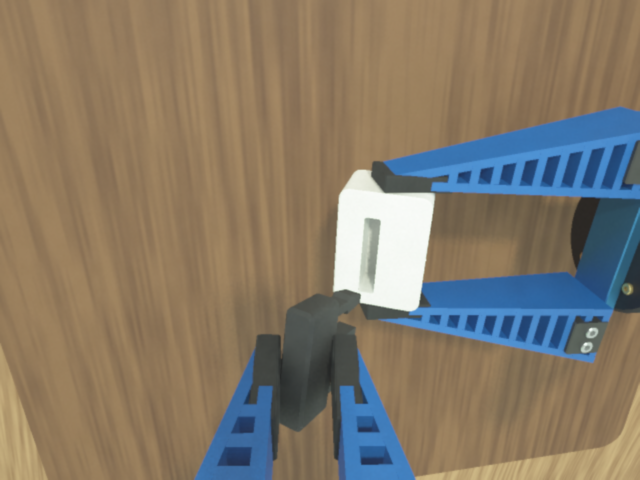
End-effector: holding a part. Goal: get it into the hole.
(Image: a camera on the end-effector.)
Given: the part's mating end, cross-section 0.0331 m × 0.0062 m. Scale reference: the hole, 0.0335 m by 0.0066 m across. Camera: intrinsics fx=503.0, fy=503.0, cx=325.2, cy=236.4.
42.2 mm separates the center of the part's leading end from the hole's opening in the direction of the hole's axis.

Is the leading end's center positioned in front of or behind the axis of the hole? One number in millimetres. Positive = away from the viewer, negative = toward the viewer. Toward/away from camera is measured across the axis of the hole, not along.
7

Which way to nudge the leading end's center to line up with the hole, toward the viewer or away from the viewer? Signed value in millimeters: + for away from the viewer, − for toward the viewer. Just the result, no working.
-7

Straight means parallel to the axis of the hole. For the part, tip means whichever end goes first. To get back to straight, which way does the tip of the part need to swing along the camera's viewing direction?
Toward the camera

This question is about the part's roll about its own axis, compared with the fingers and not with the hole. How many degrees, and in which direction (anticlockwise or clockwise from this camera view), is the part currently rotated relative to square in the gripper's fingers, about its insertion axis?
7°, clockwise

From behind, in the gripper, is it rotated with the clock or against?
with

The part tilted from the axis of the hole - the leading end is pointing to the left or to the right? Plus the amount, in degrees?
right, 19°

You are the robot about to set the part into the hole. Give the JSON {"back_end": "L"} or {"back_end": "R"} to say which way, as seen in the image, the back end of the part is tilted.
{"back_end": "L"}

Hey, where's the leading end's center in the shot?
(347, 332)

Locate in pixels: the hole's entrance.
(369, 256)

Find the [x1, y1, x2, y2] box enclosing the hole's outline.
[357, 216, 381, 294]

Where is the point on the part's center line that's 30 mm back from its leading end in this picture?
(296, 369)

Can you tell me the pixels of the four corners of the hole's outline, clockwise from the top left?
(364, 216), (381, 219), (373, 294), (357, 291)

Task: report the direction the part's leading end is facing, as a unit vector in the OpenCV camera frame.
[0.51, -0.18, 0.84]

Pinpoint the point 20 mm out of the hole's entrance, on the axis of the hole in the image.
(359, 281)

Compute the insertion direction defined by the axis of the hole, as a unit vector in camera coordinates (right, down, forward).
[0.24, -0.41, 0.88]

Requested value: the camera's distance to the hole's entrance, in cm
20.1 cm

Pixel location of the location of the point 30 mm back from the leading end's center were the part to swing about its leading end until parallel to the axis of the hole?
(324, 394)

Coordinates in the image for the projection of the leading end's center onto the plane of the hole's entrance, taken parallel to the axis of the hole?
(368, 272)
